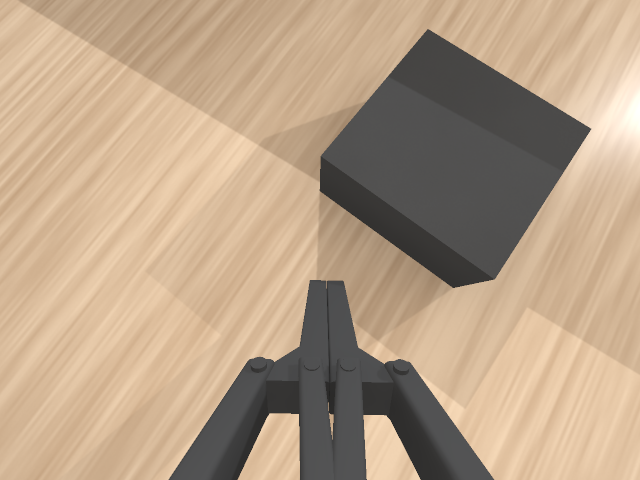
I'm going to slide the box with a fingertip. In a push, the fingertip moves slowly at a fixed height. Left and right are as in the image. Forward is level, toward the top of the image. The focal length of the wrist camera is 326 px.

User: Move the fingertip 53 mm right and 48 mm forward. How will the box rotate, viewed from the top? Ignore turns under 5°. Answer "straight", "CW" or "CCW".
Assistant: CCW

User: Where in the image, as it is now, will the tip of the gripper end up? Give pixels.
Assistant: (437, 191)

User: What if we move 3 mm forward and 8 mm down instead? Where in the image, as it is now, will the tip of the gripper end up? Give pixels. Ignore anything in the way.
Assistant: (325, 288)

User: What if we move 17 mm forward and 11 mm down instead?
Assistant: (325, 258)

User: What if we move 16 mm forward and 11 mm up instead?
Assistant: (326, 252)

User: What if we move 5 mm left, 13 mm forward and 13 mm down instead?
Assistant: (315, 268)
